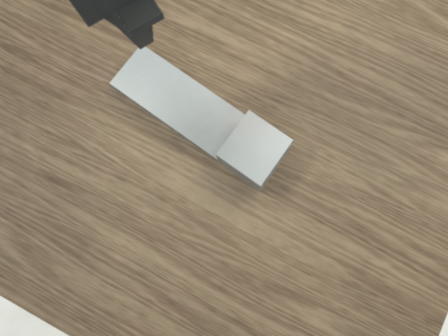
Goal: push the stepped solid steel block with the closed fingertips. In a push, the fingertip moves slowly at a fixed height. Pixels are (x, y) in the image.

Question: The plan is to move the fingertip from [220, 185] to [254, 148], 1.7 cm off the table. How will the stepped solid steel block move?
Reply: It slides, and turns counterclockwise by about 20° (seen from above).
